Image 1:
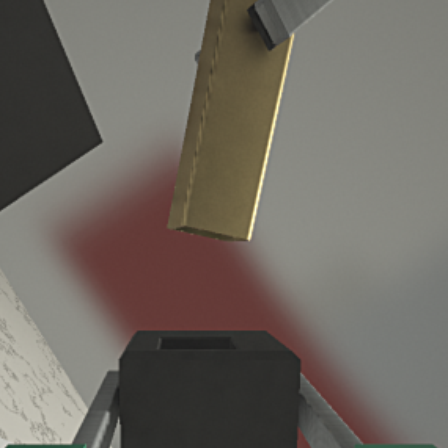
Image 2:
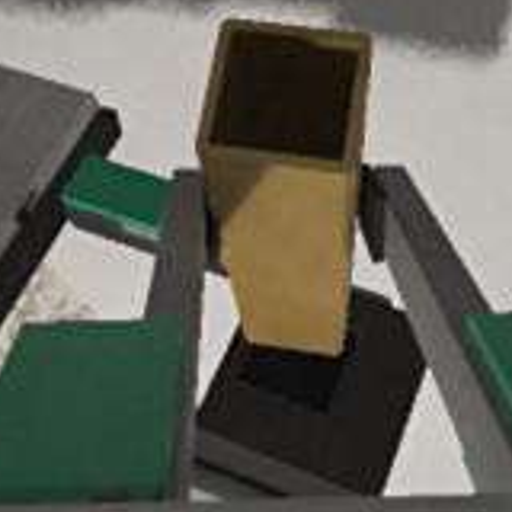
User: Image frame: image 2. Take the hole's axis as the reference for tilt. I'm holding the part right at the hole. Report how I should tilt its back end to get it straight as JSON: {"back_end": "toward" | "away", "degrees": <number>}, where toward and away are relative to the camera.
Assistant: {"back_end": "away", "degrees": 11}
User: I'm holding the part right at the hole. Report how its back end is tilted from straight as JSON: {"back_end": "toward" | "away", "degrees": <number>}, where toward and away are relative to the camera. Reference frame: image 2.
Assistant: {"back_end": "toward", "degrees": 11}
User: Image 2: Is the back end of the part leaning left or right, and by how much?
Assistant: Left, 2°
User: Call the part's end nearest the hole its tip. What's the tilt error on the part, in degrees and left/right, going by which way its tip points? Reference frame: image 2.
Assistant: 2° right
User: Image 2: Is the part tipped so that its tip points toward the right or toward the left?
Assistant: Its tip points toward the right.
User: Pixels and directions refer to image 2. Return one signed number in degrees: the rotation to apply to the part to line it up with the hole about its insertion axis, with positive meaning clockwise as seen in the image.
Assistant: 13
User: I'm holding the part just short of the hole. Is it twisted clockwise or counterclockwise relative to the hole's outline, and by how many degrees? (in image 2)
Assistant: Counterclockwise, 13 degrees.
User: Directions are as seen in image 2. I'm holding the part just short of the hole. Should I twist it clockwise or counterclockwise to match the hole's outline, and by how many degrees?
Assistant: Clockwise, 13 degrees.
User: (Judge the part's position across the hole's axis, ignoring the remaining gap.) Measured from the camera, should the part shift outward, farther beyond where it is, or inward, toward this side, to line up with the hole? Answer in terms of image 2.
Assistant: Outward
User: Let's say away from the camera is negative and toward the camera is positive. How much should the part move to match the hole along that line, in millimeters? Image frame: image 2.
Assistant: -3 mm
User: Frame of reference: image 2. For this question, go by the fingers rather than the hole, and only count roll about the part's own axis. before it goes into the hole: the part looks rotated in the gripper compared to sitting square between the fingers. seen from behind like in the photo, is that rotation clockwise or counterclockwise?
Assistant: clockwise
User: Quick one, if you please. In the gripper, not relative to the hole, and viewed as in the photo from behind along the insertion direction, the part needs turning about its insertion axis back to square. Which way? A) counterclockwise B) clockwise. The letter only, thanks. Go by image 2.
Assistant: A
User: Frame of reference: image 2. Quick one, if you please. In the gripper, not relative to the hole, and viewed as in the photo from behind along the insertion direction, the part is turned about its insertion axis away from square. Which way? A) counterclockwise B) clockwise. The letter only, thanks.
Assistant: B
